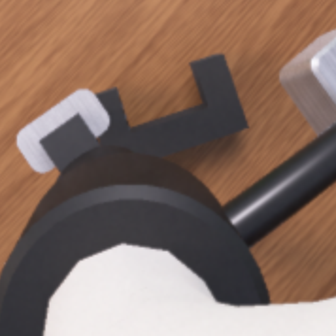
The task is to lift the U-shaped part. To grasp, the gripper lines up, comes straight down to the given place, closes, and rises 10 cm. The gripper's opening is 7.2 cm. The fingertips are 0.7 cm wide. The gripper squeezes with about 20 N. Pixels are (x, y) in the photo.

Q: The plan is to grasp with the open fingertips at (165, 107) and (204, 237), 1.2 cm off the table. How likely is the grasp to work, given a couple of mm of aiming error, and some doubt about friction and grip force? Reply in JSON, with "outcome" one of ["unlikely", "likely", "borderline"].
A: {"outcome": "likely"}
